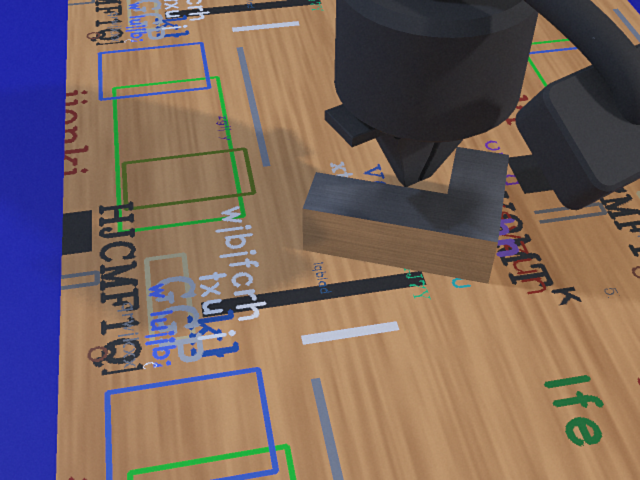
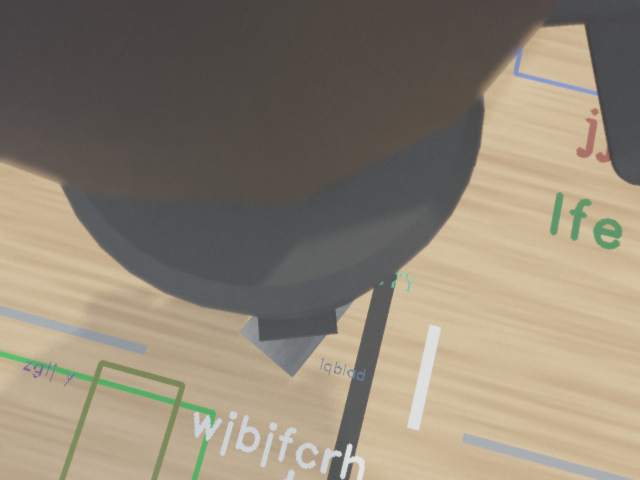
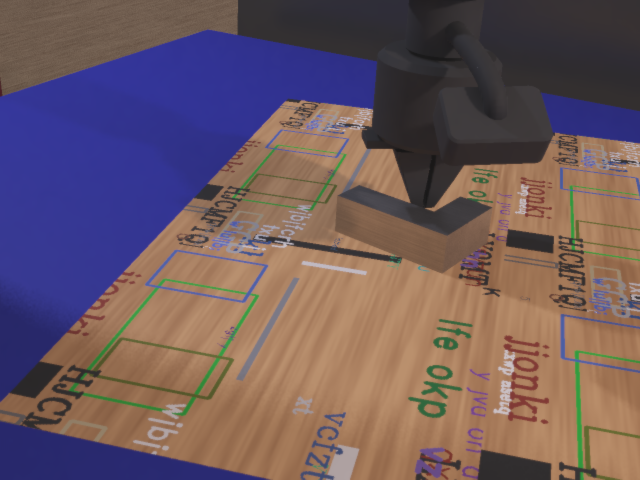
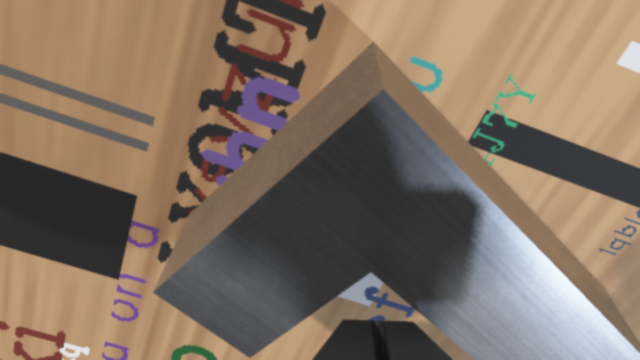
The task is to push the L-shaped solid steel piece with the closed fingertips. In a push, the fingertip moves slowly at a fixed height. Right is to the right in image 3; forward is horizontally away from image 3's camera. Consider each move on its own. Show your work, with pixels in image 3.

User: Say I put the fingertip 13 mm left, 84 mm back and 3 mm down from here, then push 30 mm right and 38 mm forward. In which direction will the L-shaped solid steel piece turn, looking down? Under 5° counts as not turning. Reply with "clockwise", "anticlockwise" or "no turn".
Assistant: Center of mass: (416, 227)
Path: (414, 266) to (453, 241)
Looking along the push, its line passes 34 mm right of the center of mass.
Pushing on the right turns it counterclockwise.
Answer: anticlockwise

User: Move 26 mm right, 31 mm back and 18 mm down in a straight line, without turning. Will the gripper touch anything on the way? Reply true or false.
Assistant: Path of the gripper's tip: (422, 206) to (461, 249)
Height above the table: 22 mm to 5 mm
After 7 mm, a finger hits the L-shaped solid steel piece at (446, 205).
Answer: true

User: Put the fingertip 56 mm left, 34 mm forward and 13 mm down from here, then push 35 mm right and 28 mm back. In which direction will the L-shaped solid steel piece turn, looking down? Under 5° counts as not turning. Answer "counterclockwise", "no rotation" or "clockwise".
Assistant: Center of mass: (416, 227)
Path: (342, 199) to (391, 217)
Looking along the push, its line passes 9 mm left of the center of mass.
The fingertip meets that side 80° from head-on, so it slides along it, and the force ends up near the center of mass.
Answer: no rotation

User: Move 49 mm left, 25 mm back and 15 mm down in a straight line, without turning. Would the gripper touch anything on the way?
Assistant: Path of the gripper's tip: (422, 206) to (354, 237)
Height above the table: 22 mm to 8 mm
After 3 mm, a finger hits the L-shaped solid steel piece at (407, 202).
Answer: Yes

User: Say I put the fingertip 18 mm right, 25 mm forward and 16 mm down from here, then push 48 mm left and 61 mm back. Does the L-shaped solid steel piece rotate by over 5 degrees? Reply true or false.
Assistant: Center of mass: (416, 227)
Path: (439, 213) to (381, 247)
Looking along the push, its line passes 9 mm right of the center of mass.
Pushing on the right turns it counterclockwise.
Answer: true
